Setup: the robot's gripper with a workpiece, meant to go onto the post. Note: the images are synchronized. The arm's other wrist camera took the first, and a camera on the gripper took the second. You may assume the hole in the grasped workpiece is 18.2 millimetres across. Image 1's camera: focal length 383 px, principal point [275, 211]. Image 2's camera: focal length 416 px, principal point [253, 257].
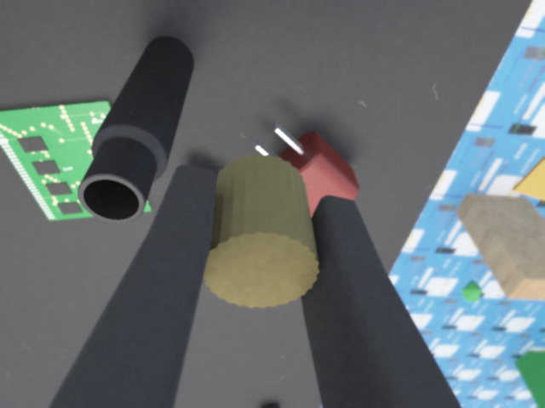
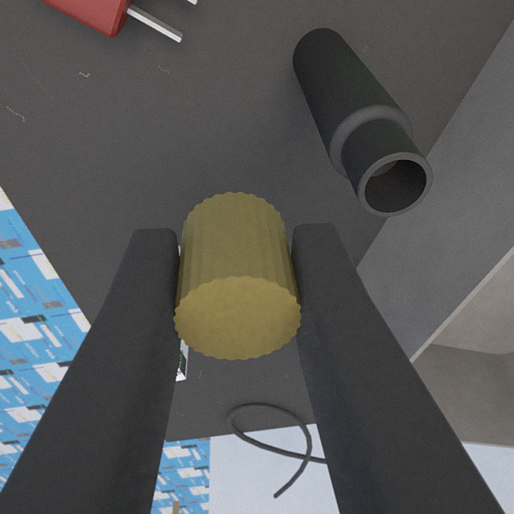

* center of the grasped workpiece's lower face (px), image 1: [259, 193]
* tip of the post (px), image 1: [111, 200]
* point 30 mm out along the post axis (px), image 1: [70, 299]
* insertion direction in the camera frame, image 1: [-0.05, -0.66, 0.75]
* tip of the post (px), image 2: [395, 187]
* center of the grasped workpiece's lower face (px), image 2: [234, 235]
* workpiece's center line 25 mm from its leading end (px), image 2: [238, 317]
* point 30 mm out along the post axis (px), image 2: [451, 283]
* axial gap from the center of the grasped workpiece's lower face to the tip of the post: 0.3 mm
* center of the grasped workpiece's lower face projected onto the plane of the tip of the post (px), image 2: [234, 234]
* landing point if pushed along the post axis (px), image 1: [259, 193]
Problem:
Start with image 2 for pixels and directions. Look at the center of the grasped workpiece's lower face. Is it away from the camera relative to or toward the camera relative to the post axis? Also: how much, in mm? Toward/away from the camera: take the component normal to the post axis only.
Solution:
away, 0.2 mm
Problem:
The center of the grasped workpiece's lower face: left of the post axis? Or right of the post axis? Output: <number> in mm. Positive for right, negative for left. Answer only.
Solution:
-37.5
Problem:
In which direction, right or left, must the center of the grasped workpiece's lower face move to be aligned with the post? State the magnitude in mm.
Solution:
right, 37.5 mm
